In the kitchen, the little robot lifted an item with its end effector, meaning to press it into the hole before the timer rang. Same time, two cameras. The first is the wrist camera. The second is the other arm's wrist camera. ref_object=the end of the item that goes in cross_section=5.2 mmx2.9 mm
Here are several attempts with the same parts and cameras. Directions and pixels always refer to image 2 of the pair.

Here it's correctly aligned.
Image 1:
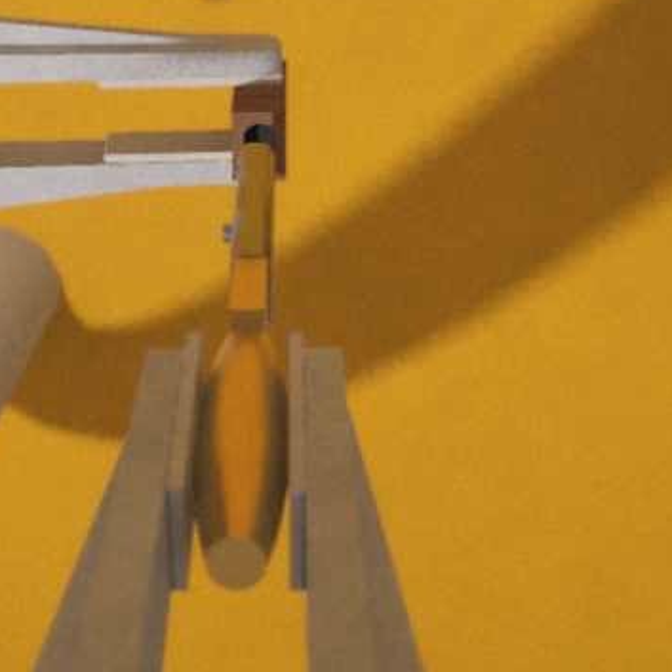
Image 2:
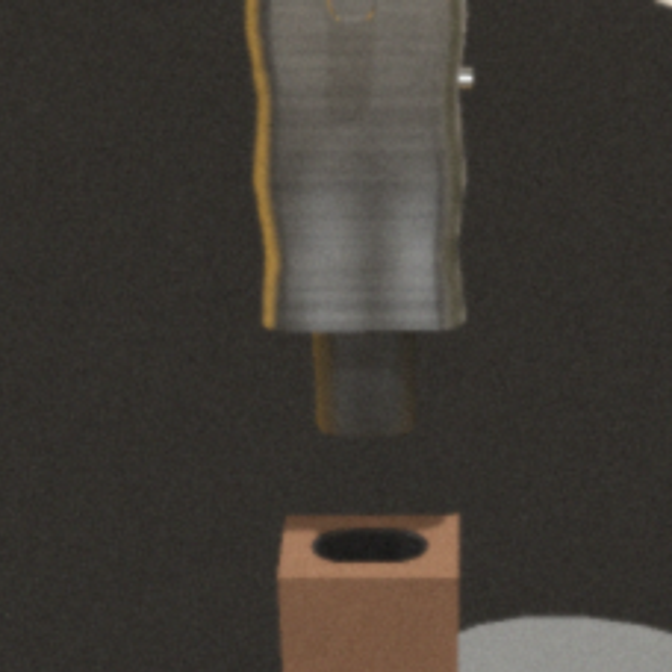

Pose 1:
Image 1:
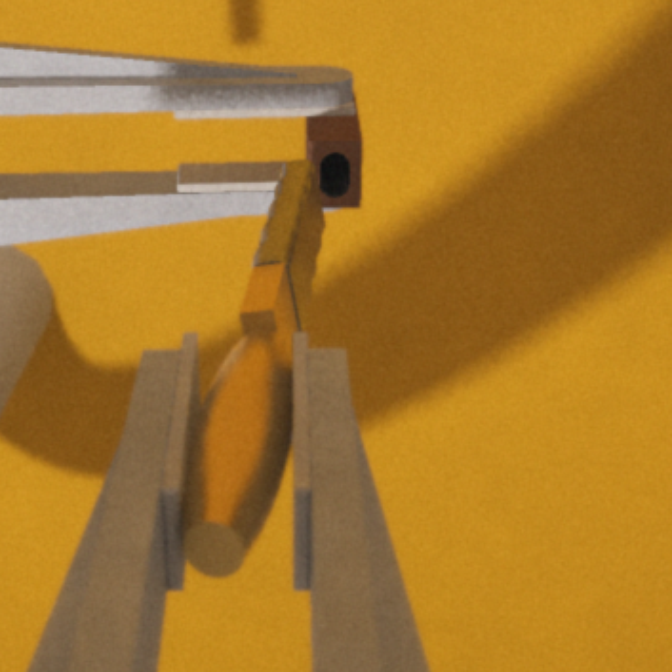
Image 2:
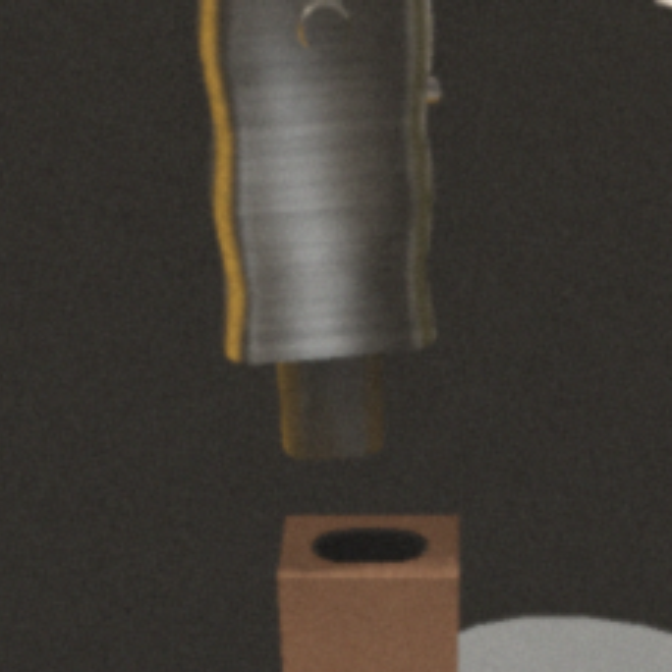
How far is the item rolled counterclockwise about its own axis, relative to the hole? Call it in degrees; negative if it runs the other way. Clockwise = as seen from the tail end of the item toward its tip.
10
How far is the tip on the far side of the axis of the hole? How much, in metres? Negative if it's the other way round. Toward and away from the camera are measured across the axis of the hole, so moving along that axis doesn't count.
-0.004
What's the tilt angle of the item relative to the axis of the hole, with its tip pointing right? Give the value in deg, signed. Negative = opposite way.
0
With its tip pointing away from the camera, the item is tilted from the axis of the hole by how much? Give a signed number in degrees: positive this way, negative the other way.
5
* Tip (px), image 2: [334, 444]

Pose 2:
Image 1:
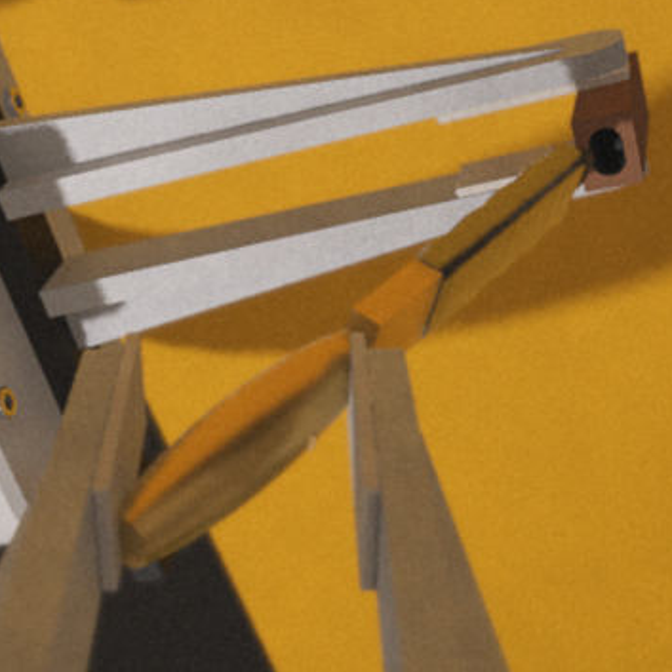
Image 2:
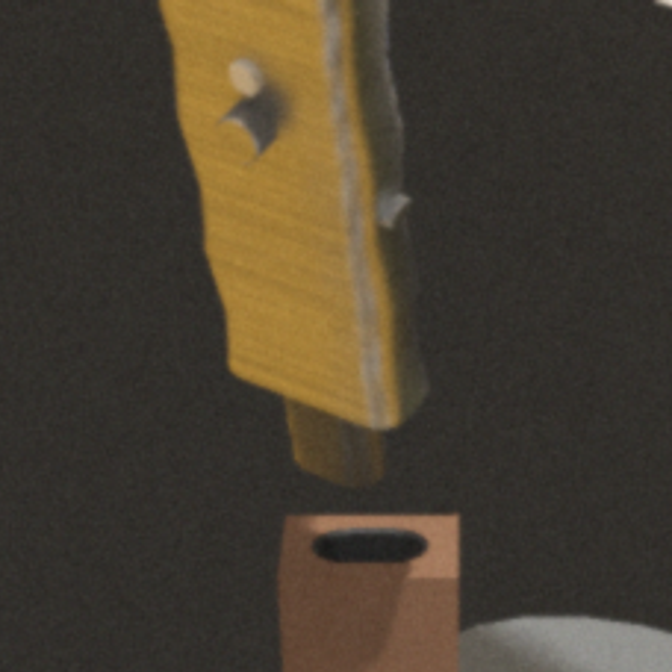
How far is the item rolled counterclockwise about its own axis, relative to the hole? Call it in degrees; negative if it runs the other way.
-32
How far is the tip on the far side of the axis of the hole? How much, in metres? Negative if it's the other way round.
-0.003
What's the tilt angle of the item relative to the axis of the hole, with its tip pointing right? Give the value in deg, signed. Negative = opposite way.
5
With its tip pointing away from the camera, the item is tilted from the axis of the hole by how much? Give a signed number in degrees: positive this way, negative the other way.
20
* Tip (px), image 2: [341, 460]
